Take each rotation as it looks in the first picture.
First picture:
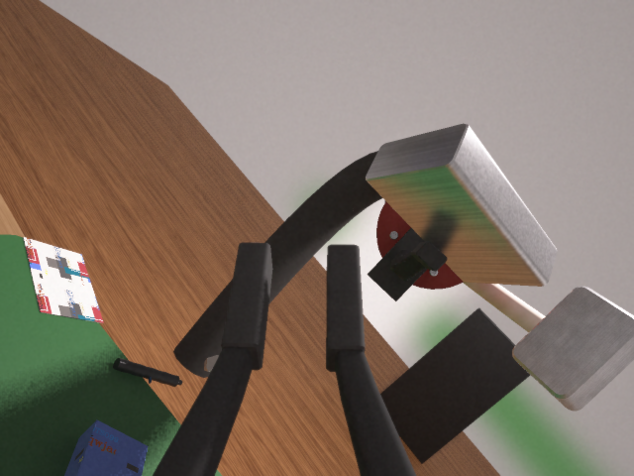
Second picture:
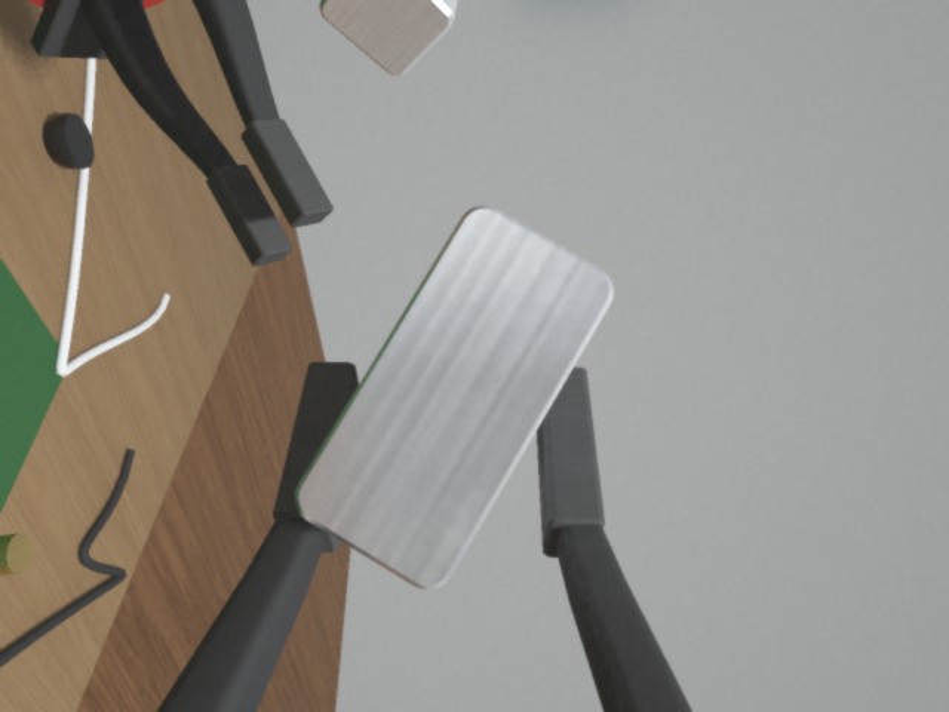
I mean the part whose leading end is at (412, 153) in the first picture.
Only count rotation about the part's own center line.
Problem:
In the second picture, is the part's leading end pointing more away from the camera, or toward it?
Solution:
Away

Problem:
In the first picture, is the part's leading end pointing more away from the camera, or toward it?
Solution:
Toward

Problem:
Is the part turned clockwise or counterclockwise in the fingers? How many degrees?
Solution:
30° counterclockwise
